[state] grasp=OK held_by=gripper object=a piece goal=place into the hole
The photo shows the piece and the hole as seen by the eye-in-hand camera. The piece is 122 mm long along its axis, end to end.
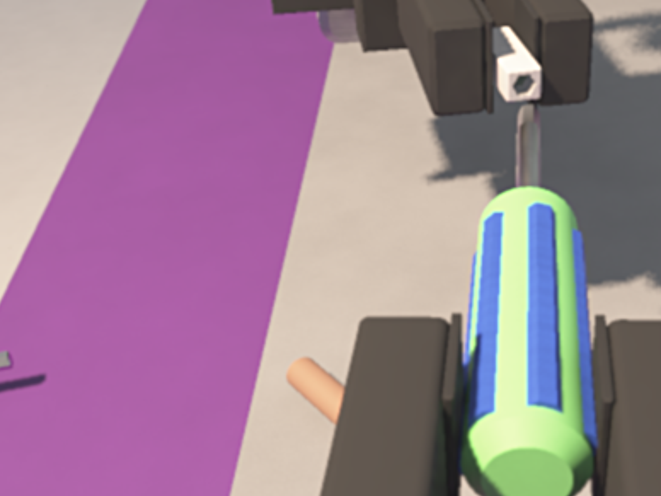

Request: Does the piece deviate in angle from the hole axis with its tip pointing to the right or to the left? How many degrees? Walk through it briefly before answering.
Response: Tip at [528, 113]
50 mm back along its center line: [528, 221]
If it were straight, that would be at [603, 218]
The difference has a component of 72.2 px to the left
At about 4.88 px/mm, that's 72.2 / 4.88 = 14.8 mm
Its tail end leans asin(14.8 / 50) = 17° that way, so its tip points to the right
=> right, 17 degrees
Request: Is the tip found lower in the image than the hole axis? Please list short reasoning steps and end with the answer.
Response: Tip at [528, 113], hole at [524, 85]
Gap along the axis ≈ 9.2 mm
Pushed straight in, it lands at [517, 97]
Its miss has a component of 11.5 px toward the bottom of the picture
Scale that way ≈ 3.97 px/mm
Offset = 11.5 / 3.97 = 2.9 mm
=> yes
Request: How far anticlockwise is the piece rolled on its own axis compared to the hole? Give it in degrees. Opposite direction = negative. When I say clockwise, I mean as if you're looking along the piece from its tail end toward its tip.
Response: +8
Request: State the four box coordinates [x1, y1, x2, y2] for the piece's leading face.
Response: [518, 103, 539, 122]
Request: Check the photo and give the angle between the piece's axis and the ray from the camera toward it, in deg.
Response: 24 degrees
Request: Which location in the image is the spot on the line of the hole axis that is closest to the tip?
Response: [535, 100]
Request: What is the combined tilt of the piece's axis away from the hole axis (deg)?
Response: 17 degrees
